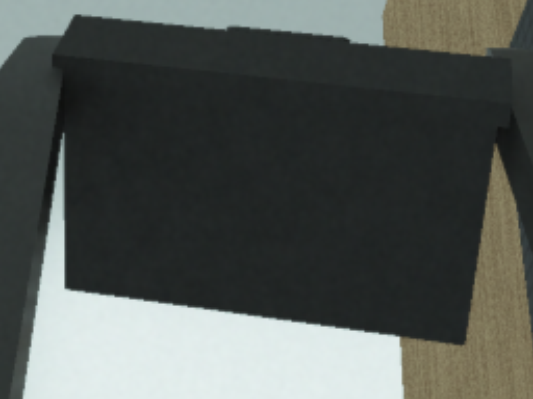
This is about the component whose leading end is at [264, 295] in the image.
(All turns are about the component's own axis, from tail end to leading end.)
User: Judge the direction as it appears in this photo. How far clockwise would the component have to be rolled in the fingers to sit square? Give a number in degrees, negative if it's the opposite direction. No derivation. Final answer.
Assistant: -10
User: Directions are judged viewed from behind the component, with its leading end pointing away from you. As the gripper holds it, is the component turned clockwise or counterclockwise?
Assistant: Clockwise
